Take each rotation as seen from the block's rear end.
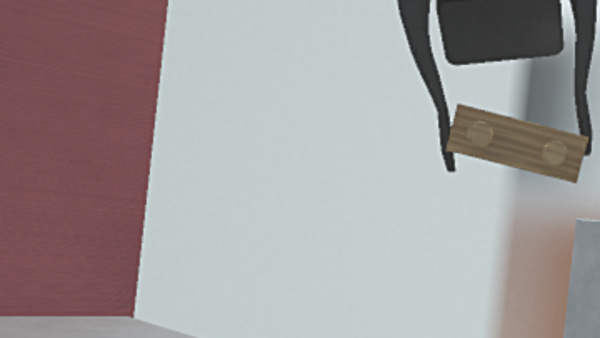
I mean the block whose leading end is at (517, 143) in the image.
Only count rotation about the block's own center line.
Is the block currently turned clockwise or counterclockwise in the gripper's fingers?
Counterclockwise
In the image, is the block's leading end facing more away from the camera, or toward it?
Toward
